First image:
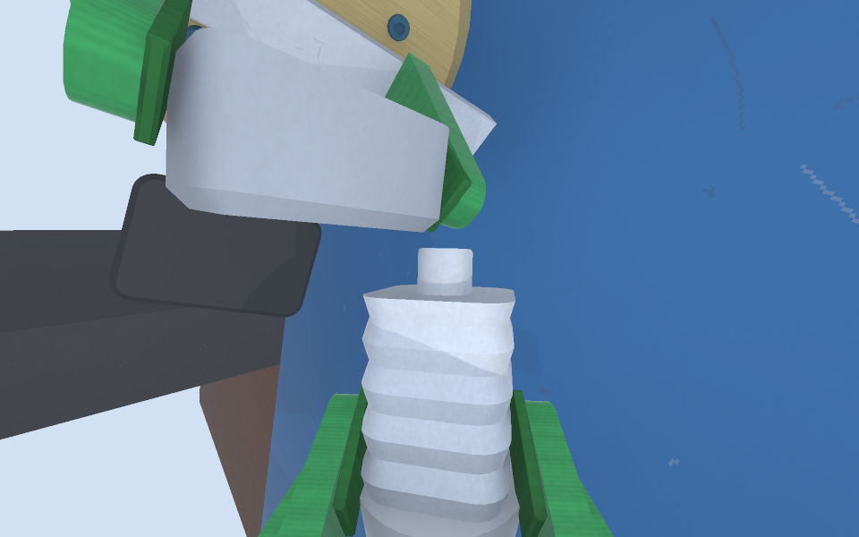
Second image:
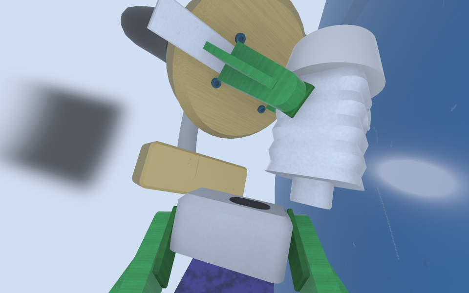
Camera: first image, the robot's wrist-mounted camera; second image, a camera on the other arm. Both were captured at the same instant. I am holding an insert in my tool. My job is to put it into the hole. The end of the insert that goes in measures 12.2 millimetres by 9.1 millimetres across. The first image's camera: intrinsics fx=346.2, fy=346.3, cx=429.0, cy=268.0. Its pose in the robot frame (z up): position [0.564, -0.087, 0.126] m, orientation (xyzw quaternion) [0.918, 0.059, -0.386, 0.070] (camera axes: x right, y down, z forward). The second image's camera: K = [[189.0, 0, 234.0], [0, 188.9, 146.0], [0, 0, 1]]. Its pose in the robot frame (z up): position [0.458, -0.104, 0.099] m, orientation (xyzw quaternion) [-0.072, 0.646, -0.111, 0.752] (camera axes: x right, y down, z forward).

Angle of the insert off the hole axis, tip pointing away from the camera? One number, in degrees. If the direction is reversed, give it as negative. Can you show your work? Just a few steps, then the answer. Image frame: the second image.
If it were straight, the insert would be seen about 81° from end-on
It's seen about 88° from end-on
Its tail end leans 88 - 81 = 7° away from the camera, so its tip points toward the camera
=> -7
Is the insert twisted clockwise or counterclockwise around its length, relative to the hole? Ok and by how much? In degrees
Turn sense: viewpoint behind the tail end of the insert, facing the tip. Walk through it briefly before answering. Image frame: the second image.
Across its tip, its midline runs from (292, 200) to (329, 209)
Matched to the hole, that would run from (290, 200) to (328, 208)
So it's rolled about 30° clockwise
=> 30 degrees clockwise
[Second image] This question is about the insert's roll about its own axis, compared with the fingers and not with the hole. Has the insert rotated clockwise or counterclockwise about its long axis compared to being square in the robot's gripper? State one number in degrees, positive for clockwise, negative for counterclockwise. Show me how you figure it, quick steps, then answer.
Across its tip, its midline runs from (292, 200) to (329, 209)
Square in the fingers, that would run from (293, 200) to (327, 209)
So it's rolled about 10° counterclockwise
=> -10
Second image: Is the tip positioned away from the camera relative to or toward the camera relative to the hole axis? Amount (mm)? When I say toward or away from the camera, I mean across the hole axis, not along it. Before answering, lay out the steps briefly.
The second image: tip at (309, 204), hole at (249, 202)
The first image: tip at (446, 249), hole at (344, 224)
Let g be the gap along the axis, d the offset away from the second image's camera, and s the offset to the right in the second image
s ≈ 17.9 mm
In the second image it looks 3.4 mm out along the axis: 0.98 g + 0.22 d - 0.03 s = 3.4
In the first image it looks 18.1 mm across the axis (right is positive): 0.62 d + 0.79 s = 18.1
Solving: g = 2.6 mm, d = 6.4 mm
=> 6.4 mm away
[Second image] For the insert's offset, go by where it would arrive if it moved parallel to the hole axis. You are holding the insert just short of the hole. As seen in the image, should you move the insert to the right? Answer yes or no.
No
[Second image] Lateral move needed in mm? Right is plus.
-17.9 mm
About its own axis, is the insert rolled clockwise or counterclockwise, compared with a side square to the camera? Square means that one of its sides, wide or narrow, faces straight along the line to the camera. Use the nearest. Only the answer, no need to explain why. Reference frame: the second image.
Clockwise
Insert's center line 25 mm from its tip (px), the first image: (443, 386)
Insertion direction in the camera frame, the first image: [0.11, -0.99, -0.12]
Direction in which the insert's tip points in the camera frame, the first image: [0.02, -1.00, -0.03]
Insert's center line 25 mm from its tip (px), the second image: (319, 130)
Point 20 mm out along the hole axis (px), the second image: (261, 139)
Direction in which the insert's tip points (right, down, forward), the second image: [-0.20, 0.96, -0.17]
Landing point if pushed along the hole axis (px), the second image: (308, 213)
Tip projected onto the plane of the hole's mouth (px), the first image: (448, 234)
